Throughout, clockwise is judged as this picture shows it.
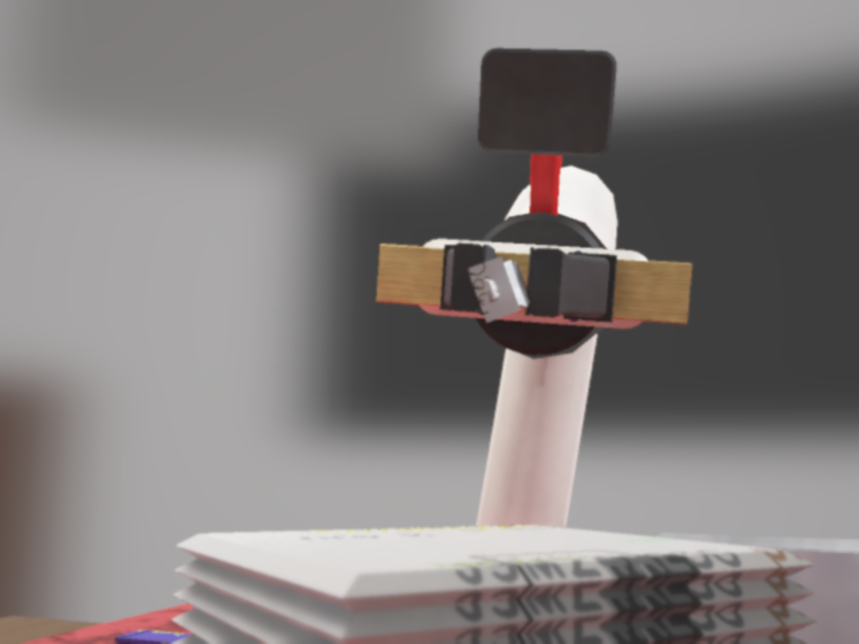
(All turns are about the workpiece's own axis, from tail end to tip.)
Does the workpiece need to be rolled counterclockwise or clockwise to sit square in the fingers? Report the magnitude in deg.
clockwise, 24°
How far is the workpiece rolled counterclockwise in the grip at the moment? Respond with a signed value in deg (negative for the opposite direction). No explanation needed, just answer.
+24
